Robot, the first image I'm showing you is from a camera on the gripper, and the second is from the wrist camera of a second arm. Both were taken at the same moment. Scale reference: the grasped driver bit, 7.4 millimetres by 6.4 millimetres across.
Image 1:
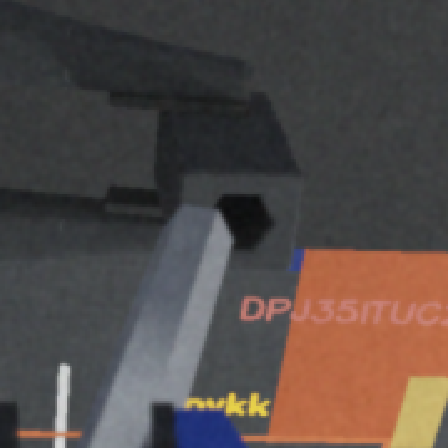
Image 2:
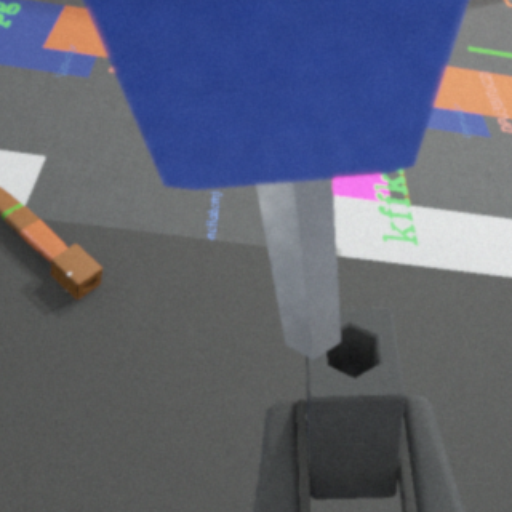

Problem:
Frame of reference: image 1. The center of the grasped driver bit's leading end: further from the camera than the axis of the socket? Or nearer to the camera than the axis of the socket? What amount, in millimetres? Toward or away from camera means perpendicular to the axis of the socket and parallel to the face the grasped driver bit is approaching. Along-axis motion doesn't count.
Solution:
7.3 mm nearer
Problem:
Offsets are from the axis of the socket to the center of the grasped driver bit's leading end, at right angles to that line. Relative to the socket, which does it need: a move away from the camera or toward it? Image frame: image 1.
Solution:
away
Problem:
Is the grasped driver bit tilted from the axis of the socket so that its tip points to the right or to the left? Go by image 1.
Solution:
right
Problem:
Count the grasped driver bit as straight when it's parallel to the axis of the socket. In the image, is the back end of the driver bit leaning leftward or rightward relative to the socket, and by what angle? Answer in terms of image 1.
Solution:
Leftward, 13°
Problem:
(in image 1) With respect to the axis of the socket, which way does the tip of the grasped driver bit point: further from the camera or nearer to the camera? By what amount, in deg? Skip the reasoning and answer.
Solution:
8° further
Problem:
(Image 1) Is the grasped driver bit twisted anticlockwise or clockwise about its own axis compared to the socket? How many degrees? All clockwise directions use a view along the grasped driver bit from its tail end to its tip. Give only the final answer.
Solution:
0°
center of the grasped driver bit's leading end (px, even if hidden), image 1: (197, 233)
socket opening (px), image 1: (237, 223)
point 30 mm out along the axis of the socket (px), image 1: (282, 368)
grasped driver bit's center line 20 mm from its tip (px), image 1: (167, 323)
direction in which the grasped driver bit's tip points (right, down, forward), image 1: [0.19, -0.43, 0.89]
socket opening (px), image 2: (352, 350)
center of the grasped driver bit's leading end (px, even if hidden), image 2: (312, 328)
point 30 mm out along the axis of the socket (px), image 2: (356, 181)
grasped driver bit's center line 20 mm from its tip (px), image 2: (303, 245)
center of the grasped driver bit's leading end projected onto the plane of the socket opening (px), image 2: (313, 397)
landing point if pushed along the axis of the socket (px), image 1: (183, 177)
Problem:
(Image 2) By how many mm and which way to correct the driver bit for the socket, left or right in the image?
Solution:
5.0 mm right
